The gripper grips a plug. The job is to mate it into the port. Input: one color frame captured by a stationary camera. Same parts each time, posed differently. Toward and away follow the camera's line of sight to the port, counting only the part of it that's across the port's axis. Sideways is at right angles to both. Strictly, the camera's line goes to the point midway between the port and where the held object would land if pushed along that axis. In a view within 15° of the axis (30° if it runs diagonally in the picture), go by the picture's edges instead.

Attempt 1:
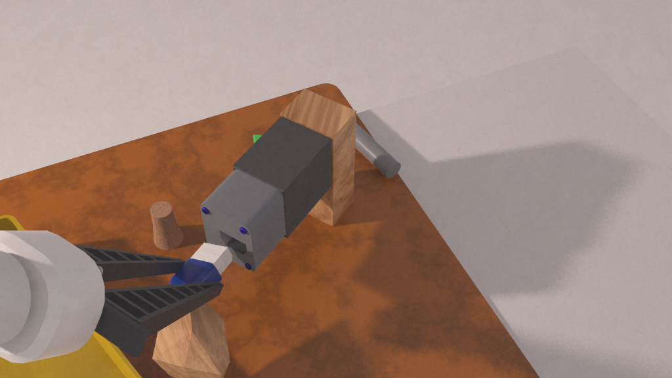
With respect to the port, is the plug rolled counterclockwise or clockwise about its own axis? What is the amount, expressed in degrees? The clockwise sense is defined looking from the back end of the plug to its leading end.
22.3 degrees counterclockwise
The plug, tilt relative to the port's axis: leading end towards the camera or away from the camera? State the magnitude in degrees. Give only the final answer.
2.3 degrees away
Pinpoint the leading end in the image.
[220, 251]
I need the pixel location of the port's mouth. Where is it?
[233, 243]

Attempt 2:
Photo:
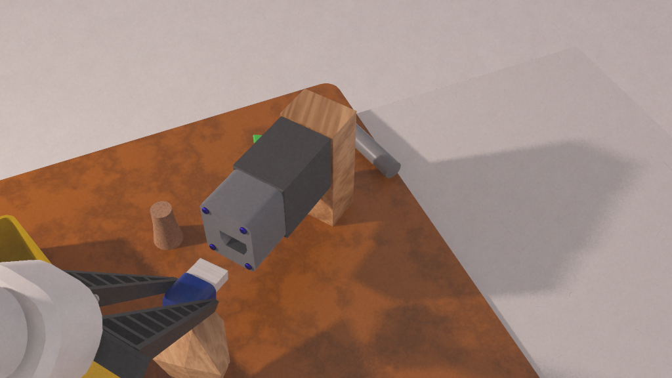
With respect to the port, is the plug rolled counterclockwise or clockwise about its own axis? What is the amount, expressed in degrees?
0.0 degrees
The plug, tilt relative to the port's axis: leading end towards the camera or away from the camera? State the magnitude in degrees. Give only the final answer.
11.4 degrees away
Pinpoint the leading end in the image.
[214, 271]
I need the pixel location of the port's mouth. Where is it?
[233, 243]

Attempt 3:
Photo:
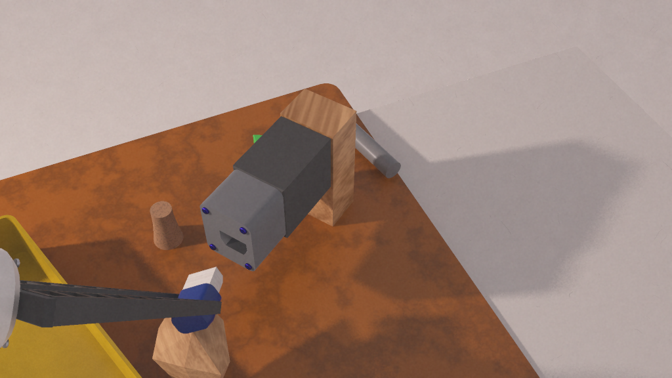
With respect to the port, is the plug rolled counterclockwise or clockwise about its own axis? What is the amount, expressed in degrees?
30.9 degrees counterclockwise
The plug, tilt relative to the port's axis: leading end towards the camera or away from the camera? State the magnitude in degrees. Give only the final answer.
22.9 degrees away
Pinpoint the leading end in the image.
[207, 277]
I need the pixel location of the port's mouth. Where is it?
[233, 243]

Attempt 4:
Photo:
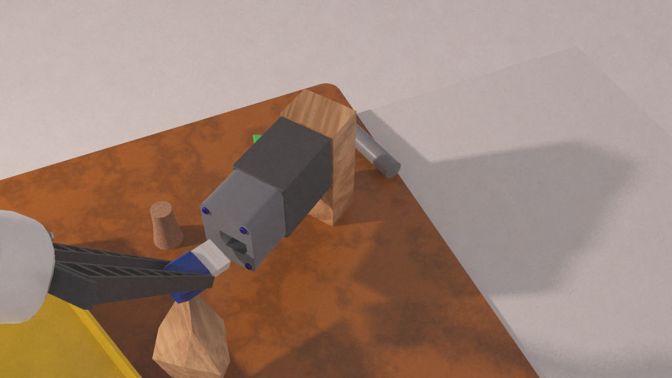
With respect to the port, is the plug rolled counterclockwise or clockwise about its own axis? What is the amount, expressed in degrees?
11.9 degrees clockwise
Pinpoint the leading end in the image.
[219, 255]
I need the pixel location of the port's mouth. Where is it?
[233, 243]

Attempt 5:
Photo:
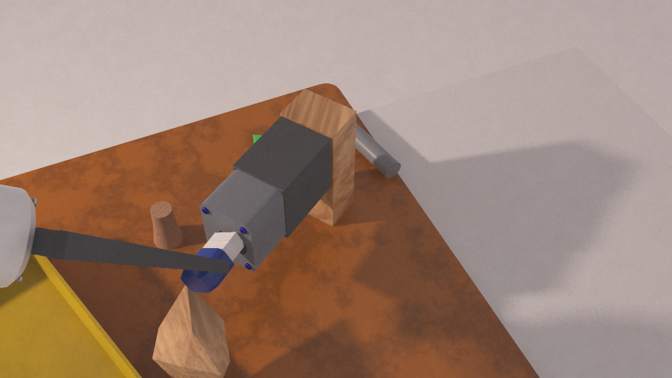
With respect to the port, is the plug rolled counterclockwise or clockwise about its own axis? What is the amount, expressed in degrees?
33.3 degrees counterclockwise
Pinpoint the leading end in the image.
[231, 239]
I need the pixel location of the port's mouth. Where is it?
[233, 243]

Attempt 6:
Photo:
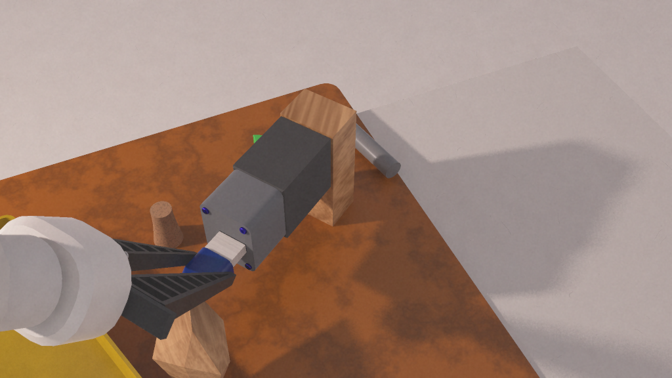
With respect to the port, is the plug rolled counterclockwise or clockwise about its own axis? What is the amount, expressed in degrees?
0.0 degrees
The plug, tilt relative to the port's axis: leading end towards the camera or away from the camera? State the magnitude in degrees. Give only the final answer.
0.0 degrees
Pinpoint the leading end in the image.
[233, 243]
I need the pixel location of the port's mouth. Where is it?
[233, 243]

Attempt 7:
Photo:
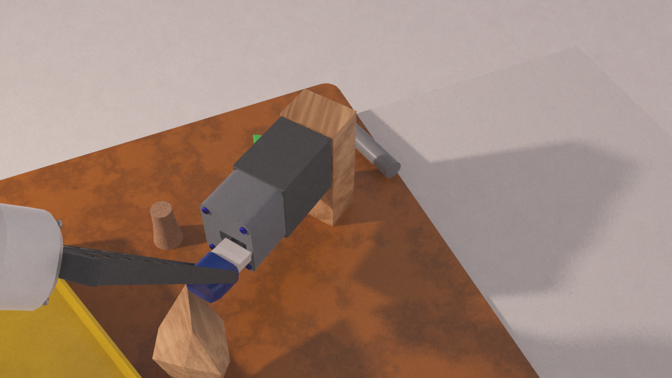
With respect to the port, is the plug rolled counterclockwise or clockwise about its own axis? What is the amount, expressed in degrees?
2.7 degrees clockwise
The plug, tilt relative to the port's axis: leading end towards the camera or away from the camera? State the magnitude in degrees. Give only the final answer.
6.8 degrees away
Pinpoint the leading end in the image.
[238, 251]
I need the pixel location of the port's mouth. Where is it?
[233, 243]
